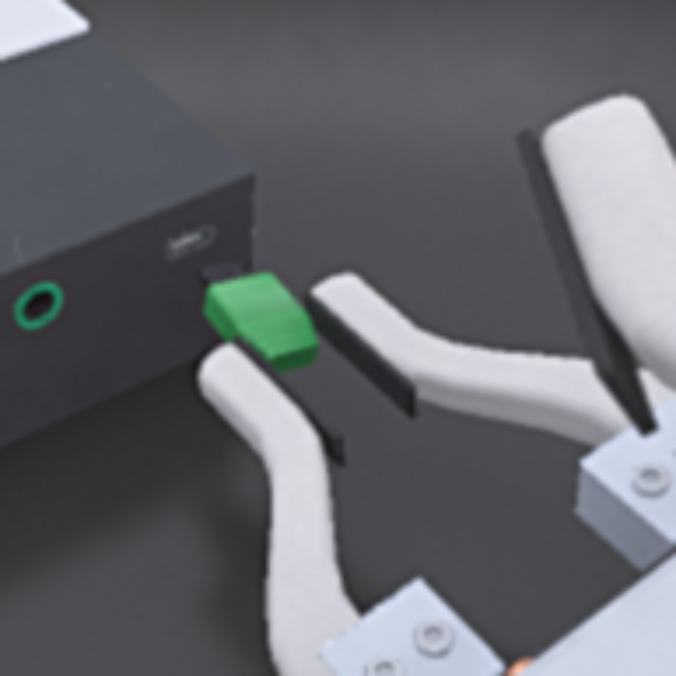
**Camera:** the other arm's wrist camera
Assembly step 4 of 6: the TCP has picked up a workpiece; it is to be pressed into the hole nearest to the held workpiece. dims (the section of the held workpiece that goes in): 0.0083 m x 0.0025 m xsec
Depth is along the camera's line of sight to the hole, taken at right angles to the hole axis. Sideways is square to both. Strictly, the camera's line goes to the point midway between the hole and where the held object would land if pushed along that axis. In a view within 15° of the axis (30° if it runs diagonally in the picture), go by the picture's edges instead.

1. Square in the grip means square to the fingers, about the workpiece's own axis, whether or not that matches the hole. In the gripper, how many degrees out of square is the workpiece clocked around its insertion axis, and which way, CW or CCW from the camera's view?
19° CW
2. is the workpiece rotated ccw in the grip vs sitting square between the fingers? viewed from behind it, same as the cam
no
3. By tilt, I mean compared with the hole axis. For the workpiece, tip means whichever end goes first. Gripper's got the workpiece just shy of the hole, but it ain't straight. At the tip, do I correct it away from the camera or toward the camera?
Toward
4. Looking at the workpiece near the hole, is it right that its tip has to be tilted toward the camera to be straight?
Yes
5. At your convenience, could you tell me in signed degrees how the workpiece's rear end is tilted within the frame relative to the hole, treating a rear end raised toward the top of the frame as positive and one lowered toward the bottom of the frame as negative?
-5°
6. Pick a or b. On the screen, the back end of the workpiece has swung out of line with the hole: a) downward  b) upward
a
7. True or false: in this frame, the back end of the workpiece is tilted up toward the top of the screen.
False
